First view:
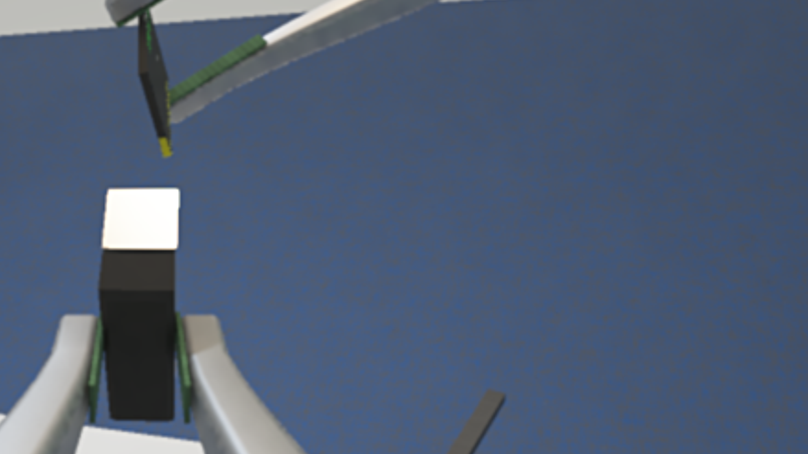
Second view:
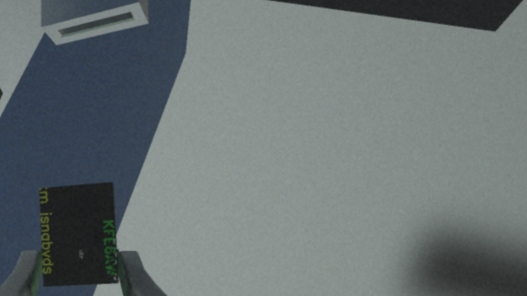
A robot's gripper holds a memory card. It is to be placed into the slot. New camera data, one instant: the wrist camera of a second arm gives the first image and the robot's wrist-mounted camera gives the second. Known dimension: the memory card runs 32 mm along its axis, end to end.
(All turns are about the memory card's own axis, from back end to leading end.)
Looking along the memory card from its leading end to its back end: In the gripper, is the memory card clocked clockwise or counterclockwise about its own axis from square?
clockwise
